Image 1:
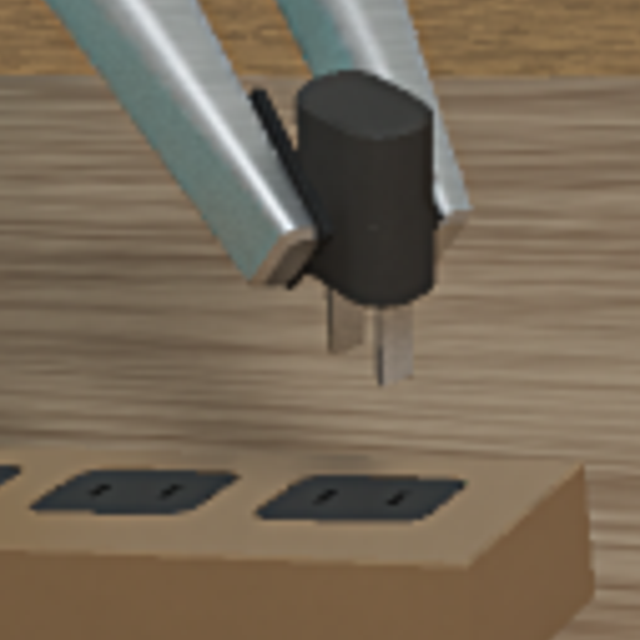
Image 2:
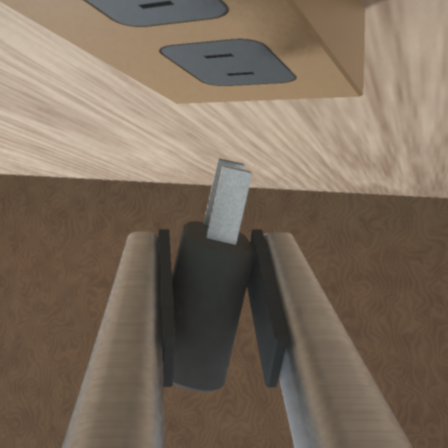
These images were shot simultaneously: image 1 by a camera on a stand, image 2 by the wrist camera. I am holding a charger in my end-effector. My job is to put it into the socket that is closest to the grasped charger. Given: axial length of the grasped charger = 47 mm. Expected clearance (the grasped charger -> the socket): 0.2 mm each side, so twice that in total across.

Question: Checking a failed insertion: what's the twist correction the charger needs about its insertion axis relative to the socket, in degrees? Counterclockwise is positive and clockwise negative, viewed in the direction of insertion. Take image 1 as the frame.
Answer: 30°

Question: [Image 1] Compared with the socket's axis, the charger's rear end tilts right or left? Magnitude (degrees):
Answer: 4° right

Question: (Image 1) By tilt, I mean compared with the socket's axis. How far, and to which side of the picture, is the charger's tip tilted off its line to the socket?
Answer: 4° to the left

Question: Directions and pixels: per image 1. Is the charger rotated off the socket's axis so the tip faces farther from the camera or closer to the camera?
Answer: Farther
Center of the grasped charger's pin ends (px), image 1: (370, 364)
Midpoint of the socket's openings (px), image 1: (360, 498)
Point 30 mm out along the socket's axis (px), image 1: (341, 318)
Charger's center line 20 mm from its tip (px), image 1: (368, 255)
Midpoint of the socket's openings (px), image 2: (229, 65)
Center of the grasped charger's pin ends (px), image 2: (234, 164)
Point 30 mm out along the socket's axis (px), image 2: (219, 197)
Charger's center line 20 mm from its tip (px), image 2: (214, 250)
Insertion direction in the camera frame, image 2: [0.11, -0.97, 0.23]
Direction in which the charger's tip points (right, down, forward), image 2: [0.21, -0.98, -0.05]
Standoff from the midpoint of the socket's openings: 22.1 mm
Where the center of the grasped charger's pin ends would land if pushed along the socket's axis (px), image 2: (241, 69)
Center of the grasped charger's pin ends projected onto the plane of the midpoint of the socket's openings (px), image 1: (384, 496)

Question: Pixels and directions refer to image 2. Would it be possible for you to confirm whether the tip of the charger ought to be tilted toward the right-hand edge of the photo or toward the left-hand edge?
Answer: It ought to be tilted toward the left-hand edge.
